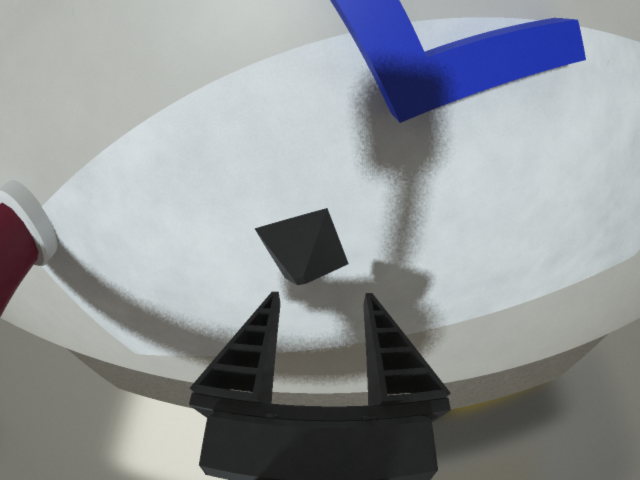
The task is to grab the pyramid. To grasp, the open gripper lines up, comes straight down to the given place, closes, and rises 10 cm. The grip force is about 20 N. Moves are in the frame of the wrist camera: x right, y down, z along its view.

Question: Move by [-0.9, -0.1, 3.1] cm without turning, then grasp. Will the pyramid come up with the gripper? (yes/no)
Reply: no

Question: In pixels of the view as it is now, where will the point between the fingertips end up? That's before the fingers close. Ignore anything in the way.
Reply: [306, 286]

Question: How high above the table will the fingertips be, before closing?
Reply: 1.5 cm
